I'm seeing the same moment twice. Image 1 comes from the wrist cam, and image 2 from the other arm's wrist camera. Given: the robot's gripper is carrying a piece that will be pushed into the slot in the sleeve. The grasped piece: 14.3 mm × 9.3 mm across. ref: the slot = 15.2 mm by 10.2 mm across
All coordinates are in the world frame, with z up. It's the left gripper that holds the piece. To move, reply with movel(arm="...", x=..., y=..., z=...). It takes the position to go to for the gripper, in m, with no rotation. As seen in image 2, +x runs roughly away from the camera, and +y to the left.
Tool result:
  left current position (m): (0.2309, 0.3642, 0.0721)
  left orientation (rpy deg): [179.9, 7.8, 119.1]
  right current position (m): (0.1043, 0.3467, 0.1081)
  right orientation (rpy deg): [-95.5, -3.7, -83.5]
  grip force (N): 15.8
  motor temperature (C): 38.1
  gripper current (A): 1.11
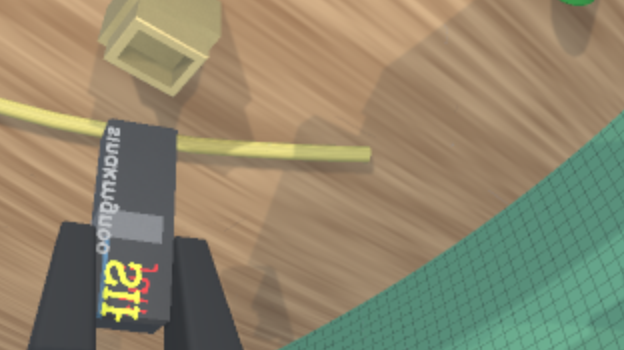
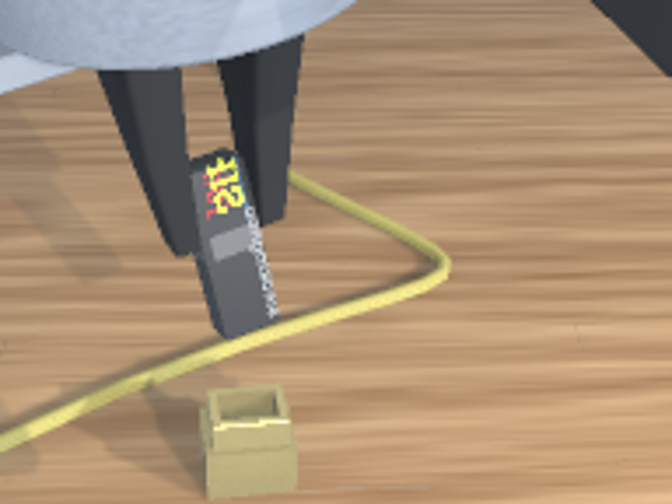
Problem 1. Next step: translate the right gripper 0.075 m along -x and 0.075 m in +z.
movel(arm="right", x=0.0293, y=0.3467, z=0.1831)
